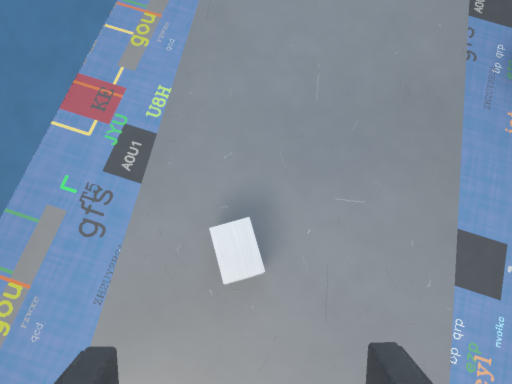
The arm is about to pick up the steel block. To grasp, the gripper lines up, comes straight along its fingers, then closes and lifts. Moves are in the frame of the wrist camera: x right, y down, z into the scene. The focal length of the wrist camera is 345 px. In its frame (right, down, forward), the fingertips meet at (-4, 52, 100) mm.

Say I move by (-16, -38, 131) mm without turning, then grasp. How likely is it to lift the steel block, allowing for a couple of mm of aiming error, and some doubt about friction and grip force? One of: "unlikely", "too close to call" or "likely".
too close to call

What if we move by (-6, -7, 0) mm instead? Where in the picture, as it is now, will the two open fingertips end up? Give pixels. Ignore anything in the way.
(96, 348) and (344, 344)

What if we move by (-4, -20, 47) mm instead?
(154, 266) and (322, 265)

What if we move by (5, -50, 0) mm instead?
(136, 199) and (383, 199)
